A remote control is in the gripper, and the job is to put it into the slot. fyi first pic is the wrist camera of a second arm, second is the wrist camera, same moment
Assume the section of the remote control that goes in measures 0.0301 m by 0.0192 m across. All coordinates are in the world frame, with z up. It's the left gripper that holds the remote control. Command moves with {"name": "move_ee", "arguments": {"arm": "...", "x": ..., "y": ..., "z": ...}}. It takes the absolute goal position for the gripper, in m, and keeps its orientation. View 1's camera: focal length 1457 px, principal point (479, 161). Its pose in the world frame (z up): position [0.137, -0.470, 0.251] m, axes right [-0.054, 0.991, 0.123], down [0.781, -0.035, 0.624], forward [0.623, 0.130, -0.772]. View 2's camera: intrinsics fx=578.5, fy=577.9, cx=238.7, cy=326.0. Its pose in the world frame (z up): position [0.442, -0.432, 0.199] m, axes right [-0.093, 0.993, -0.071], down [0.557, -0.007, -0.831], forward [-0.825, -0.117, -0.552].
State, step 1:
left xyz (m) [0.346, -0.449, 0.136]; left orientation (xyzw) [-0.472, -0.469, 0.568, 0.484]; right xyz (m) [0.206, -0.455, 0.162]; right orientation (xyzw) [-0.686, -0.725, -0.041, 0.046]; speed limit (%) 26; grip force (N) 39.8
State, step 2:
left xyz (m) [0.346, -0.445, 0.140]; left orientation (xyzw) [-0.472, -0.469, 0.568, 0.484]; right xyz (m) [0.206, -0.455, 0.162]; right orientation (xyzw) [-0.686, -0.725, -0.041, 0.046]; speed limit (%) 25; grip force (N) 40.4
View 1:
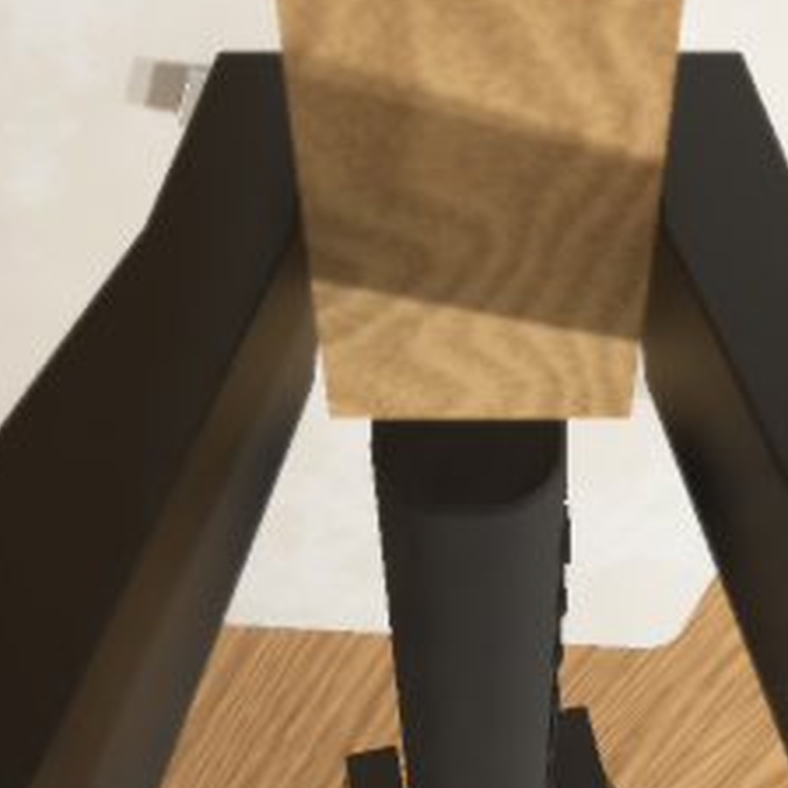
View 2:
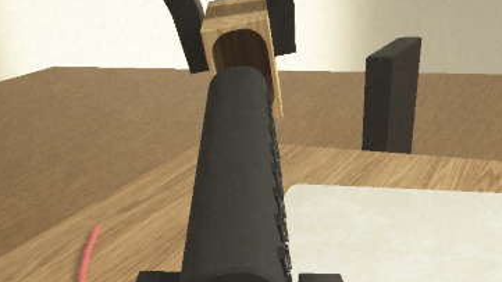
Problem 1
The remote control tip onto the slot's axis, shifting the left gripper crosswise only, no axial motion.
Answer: {"name": "move_ee", "arguments": {"arm": "left", "x": 0.346, "y": -0.444, "z": 0.144}}

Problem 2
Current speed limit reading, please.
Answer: 25%

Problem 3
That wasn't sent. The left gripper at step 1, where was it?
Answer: [0.346, -0.449, 0.136]
